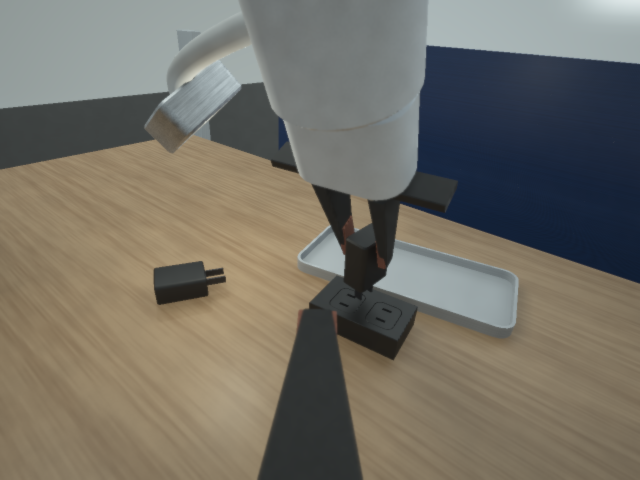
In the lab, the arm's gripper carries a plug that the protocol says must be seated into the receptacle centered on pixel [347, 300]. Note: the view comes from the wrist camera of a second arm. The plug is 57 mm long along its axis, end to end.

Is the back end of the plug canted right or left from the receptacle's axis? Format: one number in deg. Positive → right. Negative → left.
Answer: -2

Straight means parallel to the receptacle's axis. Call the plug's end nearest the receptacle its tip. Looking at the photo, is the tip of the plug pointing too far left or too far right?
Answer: It's pointing too far right.

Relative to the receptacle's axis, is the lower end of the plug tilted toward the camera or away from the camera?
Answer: Away

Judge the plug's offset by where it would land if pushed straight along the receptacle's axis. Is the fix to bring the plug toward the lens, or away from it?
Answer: Toward the lens, 3.0 mm.

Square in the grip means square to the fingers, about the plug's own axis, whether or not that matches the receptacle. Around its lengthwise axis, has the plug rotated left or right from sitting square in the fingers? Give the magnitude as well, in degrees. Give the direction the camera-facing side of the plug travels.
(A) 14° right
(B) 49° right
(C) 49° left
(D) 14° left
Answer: D

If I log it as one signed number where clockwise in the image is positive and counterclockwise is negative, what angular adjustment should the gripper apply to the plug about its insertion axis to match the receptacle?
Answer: -14°

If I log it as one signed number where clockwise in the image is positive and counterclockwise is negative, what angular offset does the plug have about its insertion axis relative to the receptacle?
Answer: 14°

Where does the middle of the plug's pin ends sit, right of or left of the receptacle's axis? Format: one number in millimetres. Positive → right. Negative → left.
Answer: +11.4

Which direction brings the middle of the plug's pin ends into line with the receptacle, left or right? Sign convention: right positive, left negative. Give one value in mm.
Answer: -11.4

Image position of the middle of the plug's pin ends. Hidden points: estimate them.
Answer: (363, 294)

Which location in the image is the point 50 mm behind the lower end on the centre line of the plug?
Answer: (368, 242)

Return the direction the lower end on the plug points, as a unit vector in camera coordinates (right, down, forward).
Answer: [-0.01, 0.82, 0.58]

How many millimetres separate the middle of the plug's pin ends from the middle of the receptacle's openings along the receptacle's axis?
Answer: 5.5 mm

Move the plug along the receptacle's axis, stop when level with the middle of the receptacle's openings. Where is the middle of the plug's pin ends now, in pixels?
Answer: (362, 300)

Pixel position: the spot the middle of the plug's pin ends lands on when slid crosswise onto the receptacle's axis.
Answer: (348, 294)

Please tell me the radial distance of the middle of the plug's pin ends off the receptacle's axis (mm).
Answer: 11.8 mm
